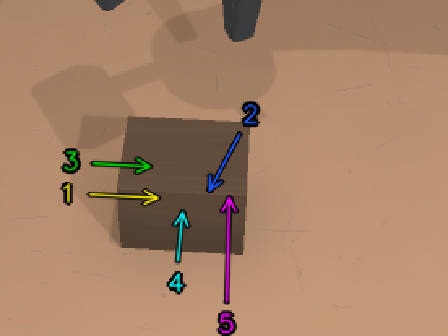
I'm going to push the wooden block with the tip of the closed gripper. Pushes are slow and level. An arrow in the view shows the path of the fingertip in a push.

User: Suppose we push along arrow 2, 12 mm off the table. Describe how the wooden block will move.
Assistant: It slides, and turns clockwise by about 30° (seen from above).
